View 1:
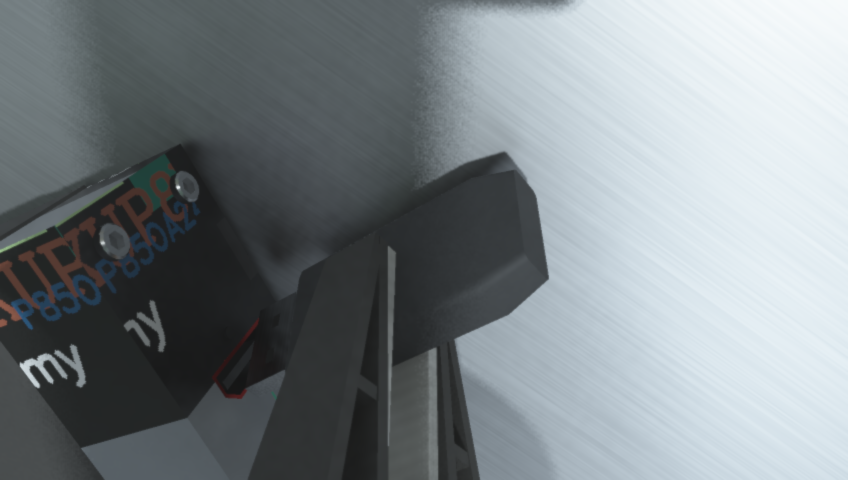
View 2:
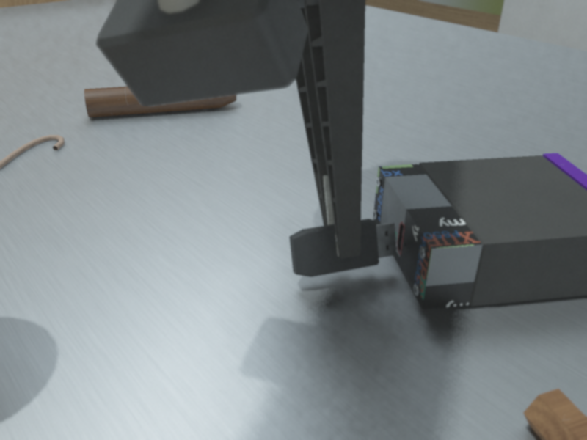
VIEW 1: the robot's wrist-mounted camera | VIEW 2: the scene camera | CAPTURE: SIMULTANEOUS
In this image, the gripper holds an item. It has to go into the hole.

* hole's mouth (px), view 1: [246, 361]
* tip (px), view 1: [262, 356]
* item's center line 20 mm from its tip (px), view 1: [368, 303]
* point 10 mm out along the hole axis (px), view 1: [301, 344]
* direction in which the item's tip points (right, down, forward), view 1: [-0.80, 0.42, 0.42]
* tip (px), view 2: [393, 238]
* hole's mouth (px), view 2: [400, 237]
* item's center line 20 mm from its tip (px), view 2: [350, 245]
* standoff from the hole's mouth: 3.1 mm
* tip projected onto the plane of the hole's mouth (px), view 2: [400, 237]
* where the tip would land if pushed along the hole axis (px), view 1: [246, 361]
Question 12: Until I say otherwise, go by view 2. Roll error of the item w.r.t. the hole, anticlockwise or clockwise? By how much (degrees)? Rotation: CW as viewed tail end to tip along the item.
22° anticlockwise
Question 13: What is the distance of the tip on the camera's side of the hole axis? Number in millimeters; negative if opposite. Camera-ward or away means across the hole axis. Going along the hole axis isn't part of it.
0.0
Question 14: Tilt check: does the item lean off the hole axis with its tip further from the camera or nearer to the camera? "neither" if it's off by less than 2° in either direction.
further
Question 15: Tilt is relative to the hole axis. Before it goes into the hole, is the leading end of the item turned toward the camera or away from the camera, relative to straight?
away
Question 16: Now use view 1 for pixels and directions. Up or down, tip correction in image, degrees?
Up 7°
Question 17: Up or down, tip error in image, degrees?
Down 7°
